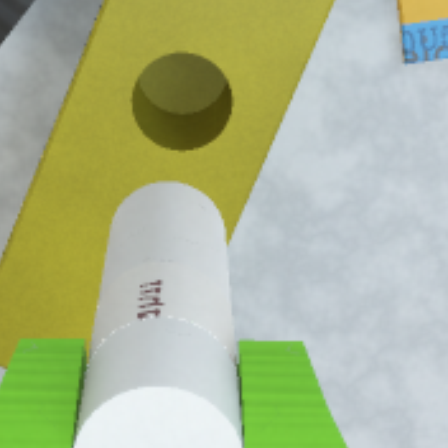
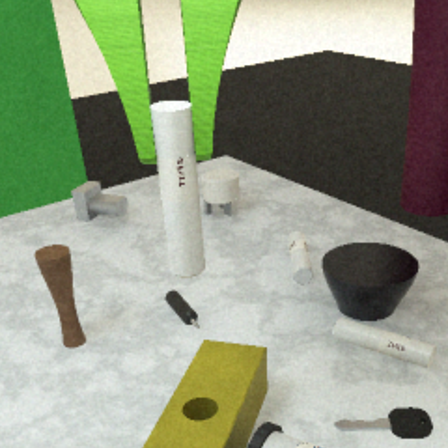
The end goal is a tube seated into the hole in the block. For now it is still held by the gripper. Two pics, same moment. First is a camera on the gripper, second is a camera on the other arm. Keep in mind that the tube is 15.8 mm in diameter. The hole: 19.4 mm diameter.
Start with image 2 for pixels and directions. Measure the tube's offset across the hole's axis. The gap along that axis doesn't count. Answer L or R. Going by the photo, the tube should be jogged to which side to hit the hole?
L

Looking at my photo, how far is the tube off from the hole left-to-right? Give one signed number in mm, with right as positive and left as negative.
+1.7 mm
